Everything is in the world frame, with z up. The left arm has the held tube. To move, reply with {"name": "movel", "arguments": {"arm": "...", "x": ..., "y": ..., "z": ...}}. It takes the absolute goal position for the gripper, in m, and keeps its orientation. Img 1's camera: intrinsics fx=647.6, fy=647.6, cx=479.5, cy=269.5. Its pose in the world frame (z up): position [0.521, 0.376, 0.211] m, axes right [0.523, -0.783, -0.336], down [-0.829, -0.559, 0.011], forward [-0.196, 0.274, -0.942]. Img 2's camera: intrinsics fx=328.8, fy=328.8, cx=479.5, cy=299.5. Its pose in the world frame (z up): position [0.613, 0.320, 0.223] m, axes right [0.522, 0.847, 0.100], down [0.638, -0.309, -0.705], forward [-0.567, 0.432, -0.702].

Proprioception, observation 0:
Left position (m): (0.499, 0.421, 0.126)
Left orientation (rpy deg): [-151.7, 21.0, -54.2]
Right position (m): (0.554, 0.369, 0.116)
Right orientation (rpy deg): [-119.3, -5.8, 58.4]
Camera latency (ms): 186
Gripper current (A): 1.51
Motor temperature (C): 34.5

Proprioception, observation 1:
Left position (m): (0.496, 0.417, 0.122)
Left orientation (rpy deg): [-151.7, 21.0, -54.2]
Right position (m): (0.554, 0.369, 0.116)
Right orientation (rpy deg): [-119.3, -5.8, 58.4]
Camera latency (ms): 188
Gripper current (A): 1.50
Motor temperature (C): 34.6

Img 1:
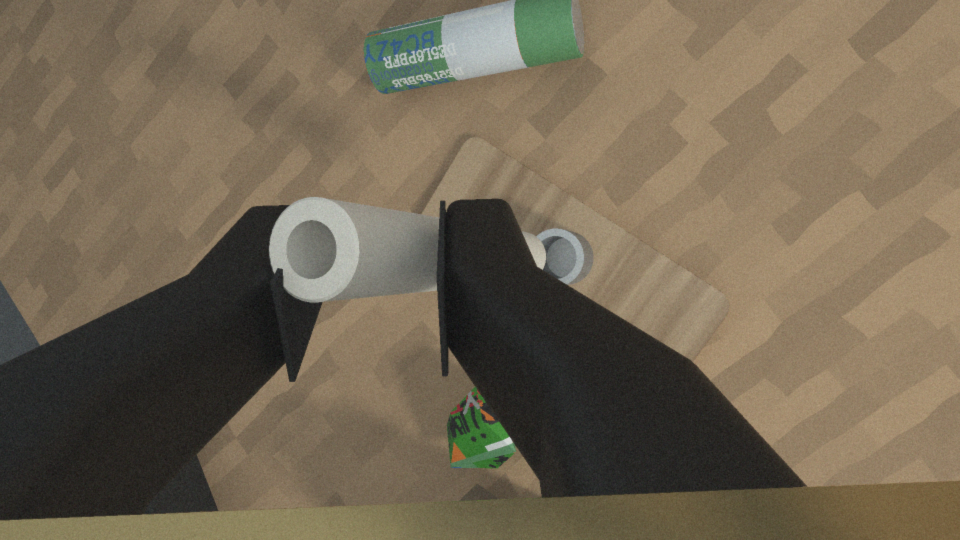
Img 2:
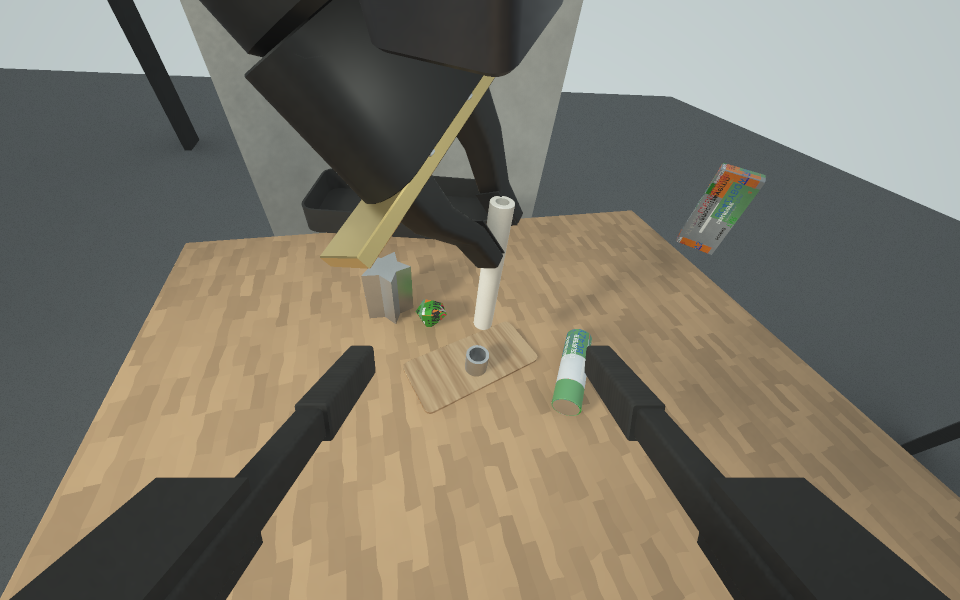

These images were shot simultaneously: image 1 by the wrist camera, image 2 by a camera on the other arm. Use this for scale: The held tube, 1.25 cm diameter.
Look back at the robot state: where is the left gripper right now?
(0.496, 0.417, 0.122)
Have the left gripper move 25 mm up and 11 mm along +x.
{"name": "movel", "arguments": {"arm": "left", "x": 0.507, "y": 0.417, "z": 0.147}}
